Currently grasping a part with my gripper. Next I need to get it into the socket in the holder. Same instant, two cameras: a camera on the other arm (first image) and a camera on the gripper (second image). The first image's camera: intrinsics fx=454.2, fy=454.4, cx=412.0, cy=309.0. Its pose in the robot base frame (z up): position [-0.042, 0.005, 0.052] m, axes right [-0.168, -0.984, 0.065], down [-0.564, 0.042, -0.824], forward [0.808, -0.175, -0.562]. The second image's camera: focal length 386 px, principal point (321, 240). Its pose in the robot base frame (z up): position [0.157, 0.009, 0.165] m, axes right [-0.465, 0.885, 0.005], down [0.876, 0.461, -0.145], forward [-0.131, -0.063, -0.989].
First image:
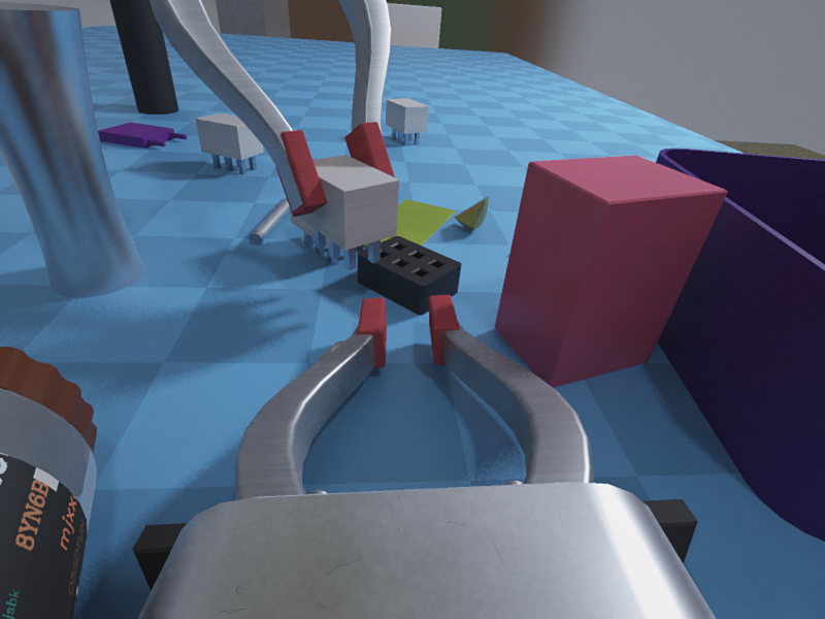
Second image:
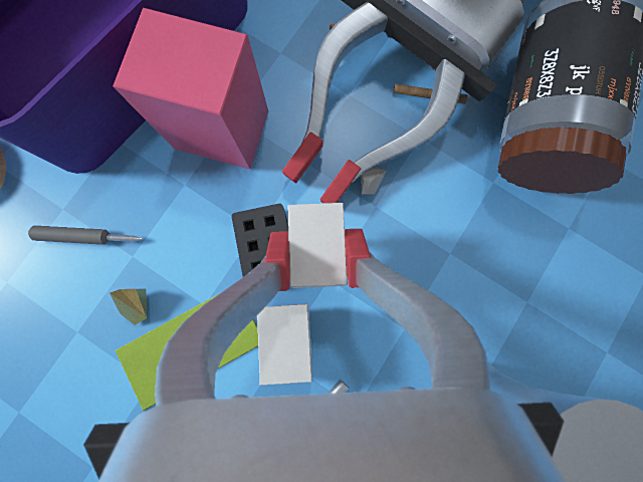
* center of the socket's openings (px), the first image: (409, 258)
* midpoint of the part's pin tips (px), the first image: (346, 253)
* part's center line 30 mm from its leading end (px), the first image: (345, 185)
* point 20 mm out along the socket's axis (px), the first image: (411, 218)
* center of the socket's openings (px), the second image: (263, 243)
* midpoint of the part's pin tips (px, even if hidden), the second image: (317, 253)
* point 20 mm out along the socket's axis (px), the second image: (258, 238)
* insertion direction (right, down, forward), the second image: [0.00, 0.14, 0.99]
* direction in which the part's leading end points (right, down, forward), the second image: [0.00, 0.14, 0.99]
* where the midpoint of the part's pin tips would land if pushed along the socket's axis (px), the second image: (317, 254)
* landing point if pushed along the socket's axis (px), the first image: (346, 268)
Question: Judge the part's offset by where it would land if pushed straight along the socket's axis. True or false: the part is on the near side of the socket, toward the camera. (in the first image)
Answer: True
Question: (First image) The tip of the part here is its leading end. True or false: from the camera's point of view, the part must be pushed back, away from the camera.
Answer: True
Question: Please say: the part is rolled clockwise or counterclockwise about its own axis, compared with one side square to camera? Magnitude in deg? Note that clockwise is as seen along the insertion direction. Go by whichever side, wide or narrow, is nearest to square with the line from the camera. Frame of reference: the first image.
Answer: counterclockwise, 32.6 deg
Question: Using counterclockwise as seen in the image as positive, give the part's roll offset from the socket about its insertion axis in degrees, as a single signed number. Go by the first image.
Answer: -9.7
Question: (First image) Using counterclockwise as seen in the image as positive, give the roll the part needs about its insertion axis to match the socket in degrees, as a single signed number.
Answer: 9.7
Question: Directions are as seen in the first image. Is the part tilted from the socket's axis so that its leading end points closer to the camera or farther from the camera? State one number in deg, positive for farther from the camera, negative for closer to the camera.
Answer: 0.0
